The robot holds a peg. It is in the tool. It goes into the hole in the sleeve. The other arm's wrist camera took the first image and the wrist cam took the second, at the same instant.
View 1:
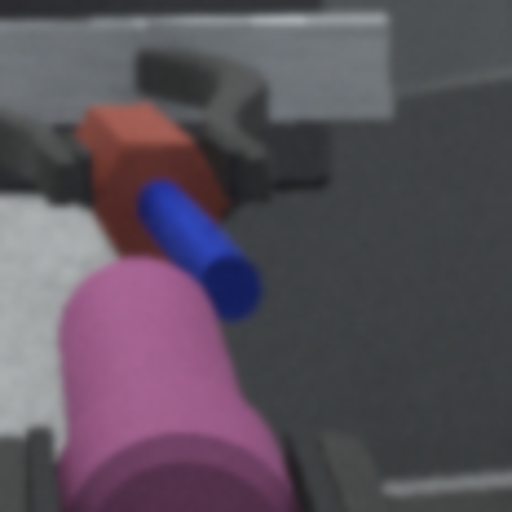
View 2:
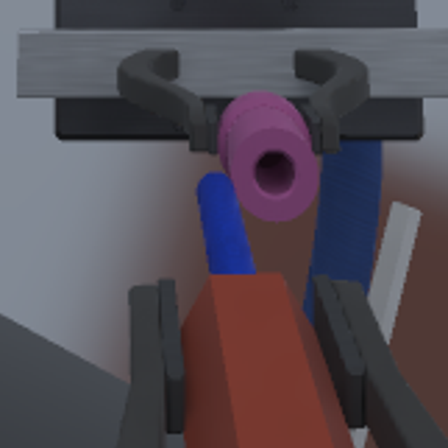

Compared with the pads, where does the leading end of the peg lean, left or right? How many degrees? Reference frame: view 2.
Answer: 0°
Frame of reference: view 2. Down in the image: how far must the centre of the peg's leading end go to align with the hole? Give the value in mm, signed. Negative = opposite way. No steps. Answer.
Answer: -0.4
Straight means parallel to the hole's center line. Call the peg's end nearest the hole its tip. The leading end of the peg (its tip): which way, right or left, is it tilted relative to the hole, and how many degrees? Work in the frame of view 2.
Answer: Left, 4°
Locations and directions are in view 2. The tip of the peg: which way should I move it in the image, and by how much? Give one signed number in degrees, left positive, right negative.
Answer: -4°
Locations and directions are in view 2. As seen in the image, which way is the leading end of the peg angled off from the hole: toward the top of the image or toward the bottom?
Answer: top
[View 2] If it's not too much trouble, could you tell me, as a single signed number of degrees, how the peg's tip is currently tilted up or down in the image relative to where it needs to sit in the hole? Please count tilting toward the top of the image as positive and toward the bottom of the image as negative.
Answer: +11°
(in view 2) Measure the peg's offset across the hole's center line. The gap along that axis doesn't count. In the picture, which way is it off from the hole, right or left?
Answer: left
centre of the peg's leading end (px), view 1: (231, 287)
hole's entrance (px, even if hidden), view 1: (137, 338)
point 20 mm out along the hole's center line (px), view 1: (117, 241)
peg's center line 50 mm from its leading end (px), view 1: (142, 185)
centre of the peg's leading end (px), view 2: (215, 191)
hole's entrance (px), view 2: (274, 174)
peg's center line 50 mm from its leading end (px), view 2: (260, 404)
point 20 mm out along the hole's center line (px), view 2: (286, 205)
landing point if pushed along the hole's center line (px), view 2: (214, 176)
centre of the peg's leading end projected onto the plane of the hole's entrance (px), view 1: (250, 341)
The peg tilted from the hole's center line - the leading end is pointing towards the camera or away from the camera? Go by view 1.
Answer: towards
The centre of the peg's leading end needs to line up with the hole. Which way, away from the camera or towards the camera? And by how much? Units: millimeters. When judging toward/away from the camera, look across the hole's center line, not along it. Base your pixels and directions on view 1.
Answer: towards, 3.0 mm
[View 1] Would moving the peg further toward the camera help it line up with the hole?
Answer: Yes
